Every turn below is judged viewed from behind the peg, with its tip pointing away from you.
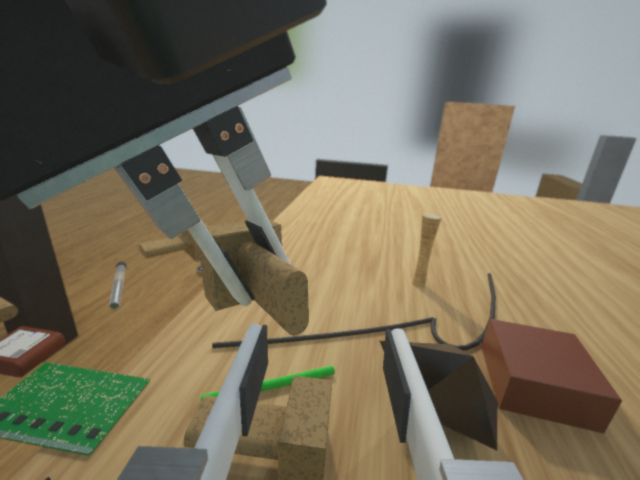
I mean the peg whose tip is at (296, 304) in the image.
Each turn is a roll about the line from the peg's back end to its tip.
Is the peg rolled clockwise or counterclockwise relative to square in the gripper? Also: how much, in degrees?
counterclockwise, 25°

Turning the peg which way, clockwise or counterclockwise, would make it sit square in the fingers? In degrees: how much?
clockwise, 25°

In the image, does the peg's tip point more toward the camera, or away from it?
toward
